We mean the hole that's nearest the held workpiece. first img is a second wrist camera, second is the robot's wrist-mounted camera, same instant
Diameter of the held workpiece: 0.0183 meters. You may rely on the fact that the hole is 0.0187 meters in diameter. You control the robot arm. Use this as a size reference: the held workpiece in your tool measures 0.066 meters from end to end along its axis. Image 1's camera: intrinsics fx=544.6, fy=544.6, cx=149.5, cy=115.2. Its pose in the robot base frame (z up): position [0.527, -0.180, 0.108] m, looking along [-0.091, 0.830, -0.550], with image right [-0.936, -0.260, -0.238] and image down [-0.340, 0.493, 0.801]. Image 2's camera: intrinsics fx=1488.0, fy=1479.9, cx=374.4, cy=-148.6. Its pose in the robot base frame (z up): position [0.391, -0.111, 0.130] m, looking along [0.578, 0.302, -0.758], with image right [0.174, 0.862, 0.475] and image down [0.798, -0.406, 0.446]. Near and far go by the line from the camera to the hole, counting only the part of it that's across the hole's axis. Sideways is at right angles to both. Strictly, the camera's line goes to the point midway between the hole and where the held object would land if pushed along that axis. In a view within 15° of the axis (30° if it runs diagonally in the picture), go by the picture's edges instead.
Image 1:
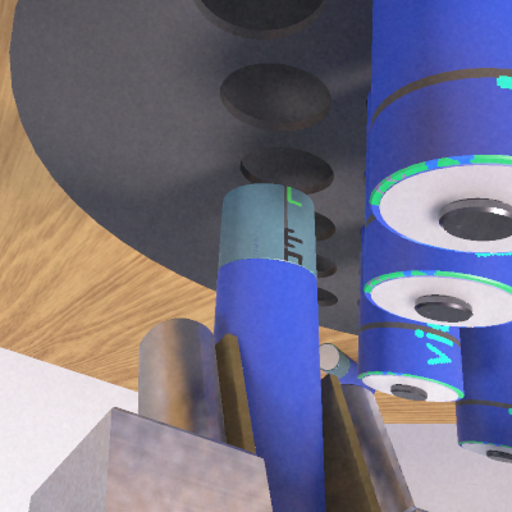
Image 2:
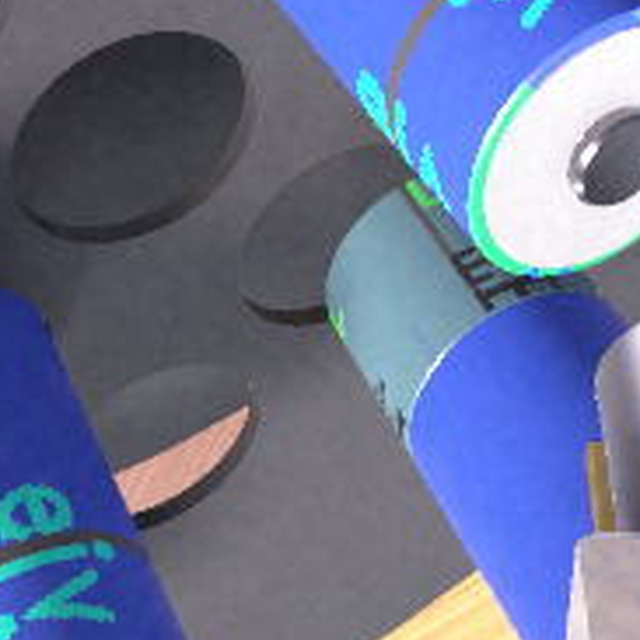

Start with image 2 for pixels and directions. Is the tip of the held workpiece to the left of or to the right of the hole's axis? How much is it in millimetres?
Right, 4.6 mm

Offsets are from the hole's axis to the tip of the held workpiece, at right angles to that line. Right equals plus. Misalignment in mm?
4.6 mm

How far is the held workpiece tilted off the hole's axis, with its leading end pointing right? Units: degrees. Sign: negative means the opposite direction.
2

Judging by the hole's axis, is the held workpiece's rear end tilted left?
Yes

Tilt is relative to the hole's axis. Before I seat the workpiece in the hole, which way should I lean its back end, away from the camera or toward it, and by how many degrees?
Away from the camera, by 6 degrees.

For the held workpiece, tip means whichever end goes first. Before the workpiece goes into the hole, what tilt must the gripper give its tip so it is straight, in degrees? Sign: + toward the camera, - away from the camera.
+6°
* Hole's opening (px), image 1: (285,172)
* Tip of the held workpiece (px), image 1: (267,204)
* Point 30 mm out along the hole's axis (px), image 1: (268,320)
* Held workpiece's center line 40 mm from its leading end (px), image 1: (263,423)
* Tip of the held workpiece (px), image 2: (427,259)
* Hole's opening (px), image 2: (341,237)
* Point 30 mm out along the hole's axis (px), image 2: (544,521)
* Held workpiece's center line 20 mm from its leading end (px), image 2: (552,436)
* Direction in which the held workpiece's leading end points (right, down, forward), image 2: [-0.41, -0.40, 0.82]
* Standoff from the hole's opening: 5.6 mm
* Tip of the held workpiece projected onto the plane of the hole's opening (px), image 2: (394,216)
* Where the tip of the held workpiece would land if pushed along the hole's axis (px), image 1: (270,180)
